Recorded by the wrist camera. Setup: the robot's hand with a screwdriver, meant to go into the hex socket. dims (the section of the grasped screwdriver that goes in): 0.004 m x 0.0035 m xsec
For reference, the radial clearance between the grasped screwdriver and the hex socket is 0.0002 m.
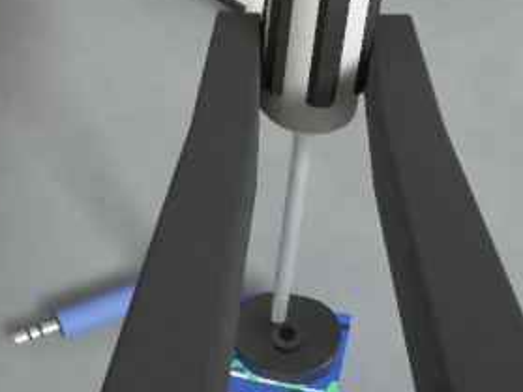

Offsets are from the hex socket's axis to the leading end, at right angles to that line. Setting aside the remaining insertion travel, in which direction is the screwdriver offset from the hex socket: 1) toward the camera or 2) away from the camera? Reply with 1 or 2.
2
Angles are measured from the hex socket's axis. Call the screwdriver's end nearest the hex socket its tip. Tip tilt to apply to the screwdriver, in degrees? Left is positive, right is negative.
-9°
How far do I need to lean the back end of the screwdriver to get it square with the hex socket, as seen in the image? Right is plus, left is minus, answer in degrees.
-9°
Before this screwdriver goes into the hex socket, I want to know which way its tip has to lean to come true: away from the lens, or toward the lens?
Away from the lens
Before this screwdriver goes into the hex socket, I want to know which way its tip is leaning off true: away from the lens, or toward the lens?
Toward the lens
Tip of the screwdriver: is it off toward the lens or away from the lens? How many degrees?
Toward the lens, 18°
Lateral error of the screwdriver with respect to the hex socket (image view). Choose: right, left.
Left
